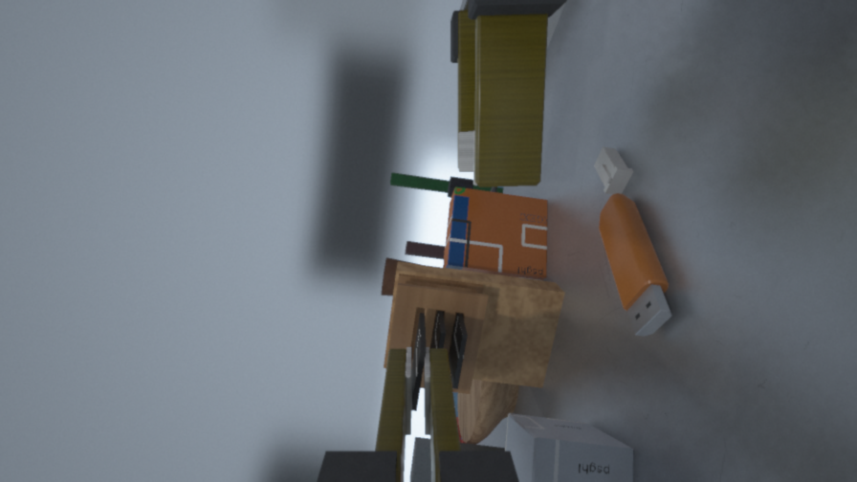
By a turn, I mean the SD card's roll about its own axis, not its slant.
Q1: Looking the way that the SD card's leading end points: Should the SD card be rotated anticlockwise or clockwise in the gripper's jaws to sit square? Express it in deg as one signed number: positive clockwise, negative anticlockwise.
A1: -8
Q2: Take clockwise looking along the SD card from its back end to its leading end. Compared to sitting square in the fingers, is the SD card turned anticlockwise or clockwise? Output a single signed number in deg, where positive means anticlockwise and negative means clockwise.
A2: -8
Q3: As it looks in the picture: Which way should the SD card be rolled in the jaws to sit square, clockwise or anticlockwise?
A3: Anticlockwise
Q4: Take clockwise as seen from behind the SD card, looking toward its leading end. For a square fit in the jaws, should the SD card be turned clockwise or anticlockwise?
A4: Anticlockwise
